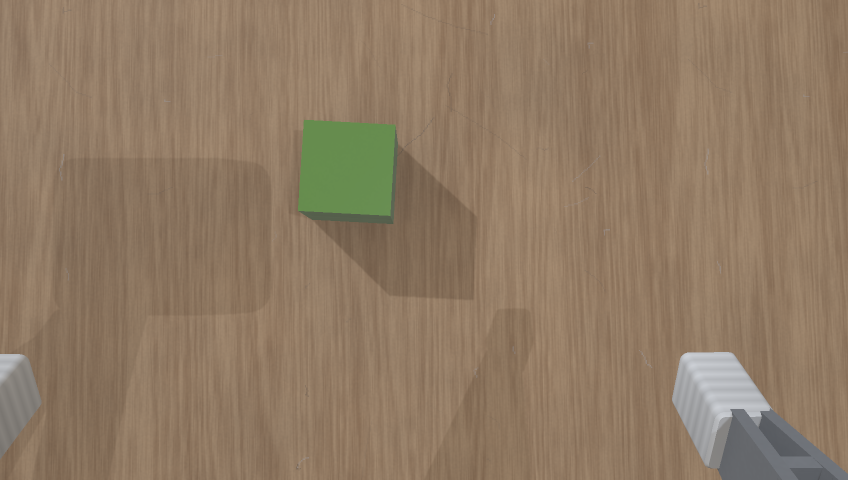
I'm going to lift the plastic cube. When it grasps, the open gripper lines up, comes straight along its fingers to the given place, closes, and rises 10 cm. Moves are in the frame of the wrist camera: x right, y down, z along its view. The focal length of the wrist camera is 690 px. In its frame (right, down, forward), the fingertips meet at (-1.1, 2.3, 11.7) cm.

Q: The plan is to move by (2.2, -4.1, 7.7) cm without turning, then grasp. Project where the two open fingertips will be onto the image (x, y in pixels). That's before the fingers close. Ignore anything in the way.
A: (270, 178) and (653, 178)

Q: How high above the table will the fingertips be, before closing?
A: 1.9 cm

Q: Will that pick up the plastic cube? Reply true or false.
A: true

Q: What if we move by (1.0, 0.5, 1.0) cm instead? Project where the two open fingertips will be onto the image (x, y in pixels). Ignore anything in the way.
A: (122, 396) and (709, 394)

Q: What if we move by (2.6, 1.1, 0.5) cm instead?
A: (201, 438) and (812, 436)

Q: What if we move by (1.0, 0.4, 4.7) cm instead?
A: (189, 354) and (643, 353)

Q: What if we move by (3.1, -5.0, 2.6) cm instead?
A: (257, 113) and (778, 113)

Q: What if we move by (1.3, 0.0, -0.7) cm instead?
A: (92, 388) and (768, 385)

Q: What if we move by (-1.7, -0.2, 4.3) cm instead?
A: (66, 333) and (533, 332)

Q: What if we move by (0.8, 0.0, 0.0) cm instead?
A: (84, 379) and (722, 377)
